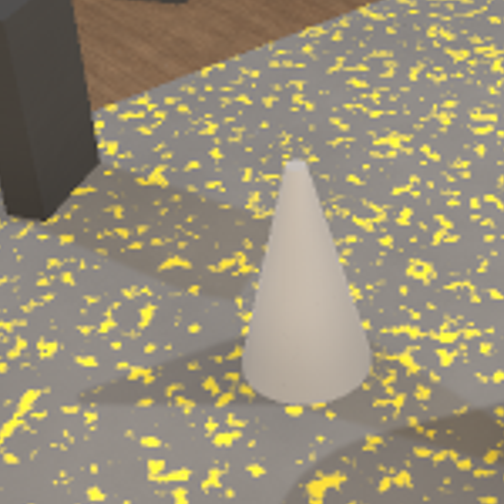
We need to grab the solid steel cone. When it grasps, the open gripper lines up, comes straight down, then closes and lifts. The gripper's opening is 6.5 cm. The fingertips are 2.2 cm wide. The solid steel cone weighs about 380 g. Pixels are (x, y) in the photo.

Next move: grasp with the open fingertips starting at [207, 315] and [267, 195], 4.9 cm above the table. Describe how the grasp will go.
It slips out as the fingers close.
